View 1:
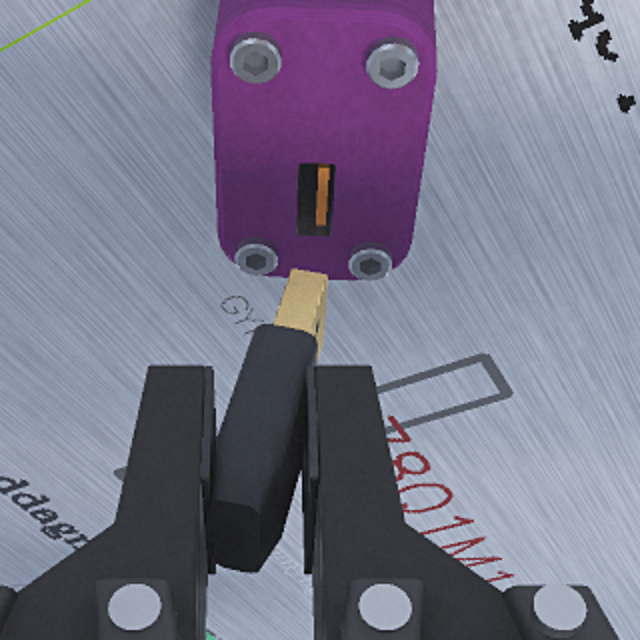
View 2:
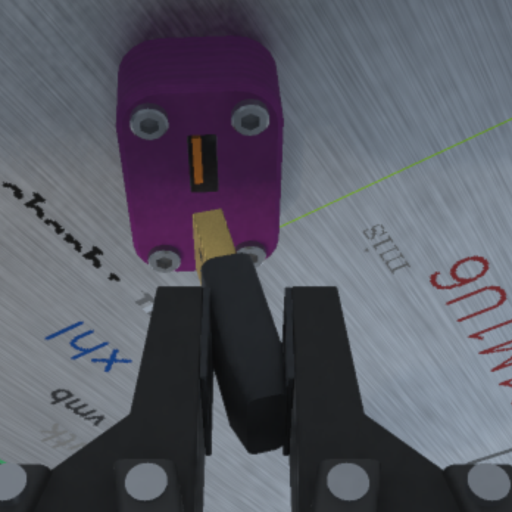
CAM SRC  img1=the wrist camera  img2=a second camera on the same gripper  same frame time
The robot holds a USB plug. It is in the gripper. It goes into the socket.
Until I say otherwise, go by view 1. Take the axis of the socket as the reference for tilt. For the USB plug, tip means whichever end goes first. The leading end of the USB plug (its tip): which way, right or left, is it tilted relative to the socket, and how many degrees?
Right, 11°
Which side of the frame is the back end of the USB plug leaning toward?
Left
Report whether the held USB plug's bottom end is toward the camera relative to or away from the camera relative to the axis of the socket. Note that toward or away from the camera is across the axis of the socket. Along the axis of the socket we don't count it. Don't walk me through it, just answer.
away
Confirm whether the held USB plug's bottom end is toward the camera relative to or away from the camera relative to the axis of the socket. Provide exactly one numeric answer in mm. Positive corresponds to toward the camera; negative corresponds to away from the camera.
-1.1
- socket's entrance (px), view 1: [315, 200]
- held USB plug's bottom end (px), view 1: [308, 305]
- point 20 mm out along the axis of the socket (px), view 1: [309, 311]
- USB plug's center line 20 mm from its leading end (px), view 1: [268, 431]
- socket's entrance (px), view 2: [203, 164]
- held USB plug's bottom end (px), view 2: [208, 239]
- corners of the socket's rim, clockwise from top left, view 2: [186, 135], [216, 134], [218, 191], [190, 192]
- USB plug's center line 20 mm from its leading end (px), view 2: [239, 340]
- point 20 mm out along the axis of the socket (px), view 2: [207, 253]
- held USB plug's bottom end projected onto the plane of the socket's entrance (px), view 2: [204, 159]
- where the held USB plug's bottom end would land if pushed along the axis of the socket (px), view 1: [313, 206]
